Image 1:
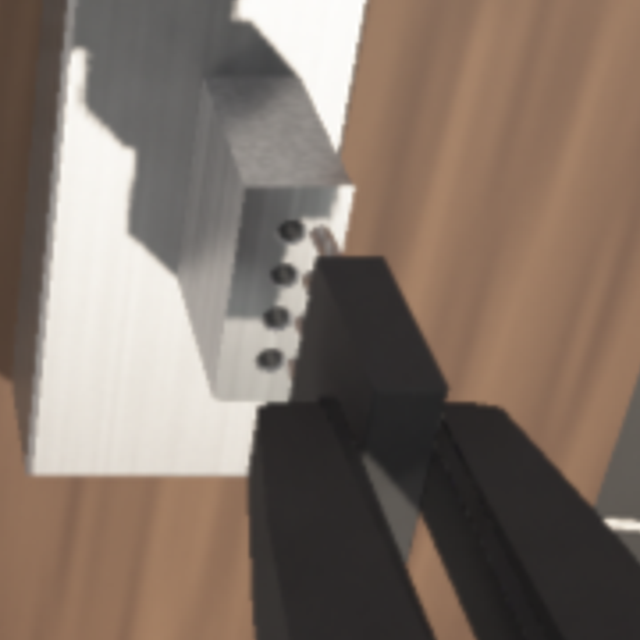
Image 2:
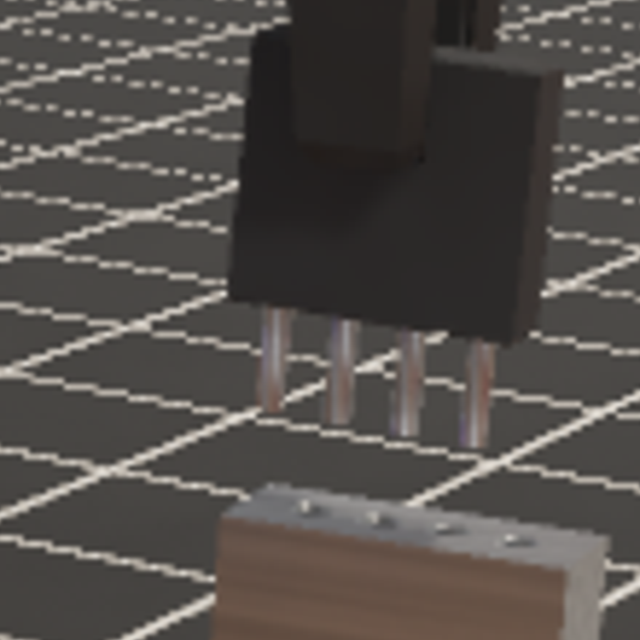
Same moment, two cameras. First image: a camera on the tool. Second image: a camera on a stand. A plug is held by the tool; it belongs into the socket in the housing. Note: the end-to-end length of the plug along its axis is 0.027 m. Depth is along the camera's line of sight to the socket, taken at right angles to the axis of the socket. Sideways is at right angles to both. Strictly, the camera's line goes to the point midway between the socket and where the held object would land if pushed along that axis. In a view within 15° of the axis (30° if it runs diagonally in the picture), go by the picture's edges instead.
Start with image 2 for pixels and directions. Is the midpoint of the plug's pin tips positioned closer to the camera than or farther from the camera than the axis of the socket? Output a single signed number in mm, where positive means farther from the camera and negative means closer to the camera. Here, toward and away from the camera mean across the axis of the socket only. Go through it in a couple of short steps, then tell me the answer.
Image 2: tip at (369, 426), socket at (414, 525)
Image 1: tip at (307, 300), socket at (280, 297)
Let g be the gap along the axis, d the offset away from image 2's camera, and s the offset to the right in image 2
s ≈ -3.7 mm
In image 2 it looks 6.6 mm out along the axis: 0.97 g + 0.25 d = 6.6
In image 1 it looks 2.2 mm across the axis (right is positive): 0.99 d - 0.12 s = 2.2
Solving: g = 6.3 mm, d = 1.8 mm
So: +1.8

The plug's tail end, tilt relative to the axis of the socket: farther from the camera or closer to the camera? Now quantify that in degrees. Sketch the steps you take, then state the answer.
Tip at (369, 426)
10 mm back along its center line: (384, 286)
If it were straight, that would be at (380, 287)
The difference has a component of 0.7 px farther from the camera
At about 2.93 px/mm, that's 0.7 / 2.93 = 0.2 mm
Its tail end leans asin(0.2 / 10) = 1° that way, so its tip points closer to the camera
So: 1° farther

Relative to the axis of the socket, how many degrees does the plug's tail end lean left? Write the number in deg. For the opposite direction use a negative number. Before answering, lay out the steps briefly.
Tip at (369, 426)
10 mm back along its center line: (384, 286)
If it were straight, that would be at (380, 287)
The difference has a component of 4.0 px right
At about 14.16 px/mm, that's 4.0 / 14.16 = 0.3 mm
Its tail end leans asin(0.3 / 10) = 2° that way, so its tip points left
So: -2

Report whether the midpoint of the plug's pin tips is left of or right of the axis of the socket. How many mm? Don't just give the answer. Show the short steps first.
Tip at (369, 426), socket at (414, 525)
Gap along the axis ≈ 6.4 mm
Pushed straight in, it lands at (363, 515)
Its miss has a component of 52.1 px left
Scale that way ≈ 14.15 px/mm
Offset = 52.1 / 14.15 = 3.7 mm
So: 3.7 mm left

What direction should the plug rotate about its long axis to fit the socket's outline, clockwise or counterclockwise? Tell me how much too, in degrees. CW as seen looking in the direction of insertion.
0°

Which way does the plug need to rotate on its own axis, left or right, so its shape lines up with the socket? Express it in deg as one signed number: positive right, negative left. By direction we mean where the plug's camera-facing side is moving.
0

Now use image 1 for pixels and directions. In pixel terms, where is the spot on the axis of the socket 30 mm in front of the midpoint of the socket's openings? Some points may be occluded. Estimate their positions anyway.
(355, 495)

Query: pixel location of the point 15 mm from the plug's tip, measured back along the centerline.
(350, 399)

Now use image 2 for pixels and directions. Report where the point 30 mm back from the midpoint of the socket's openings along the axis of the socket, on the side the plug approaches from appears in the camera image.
(446, 105)

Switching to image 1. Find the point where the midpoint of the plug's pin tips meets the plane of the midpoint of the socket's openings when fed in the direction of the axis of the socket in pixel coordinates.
(293, 263)

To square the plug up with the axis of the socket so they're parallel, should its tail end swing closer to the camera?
yes

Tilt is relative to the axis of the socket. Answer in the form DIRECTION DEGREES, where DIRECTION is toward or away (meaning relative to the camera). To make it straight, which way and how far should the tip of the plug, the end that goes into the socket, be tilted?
away 2
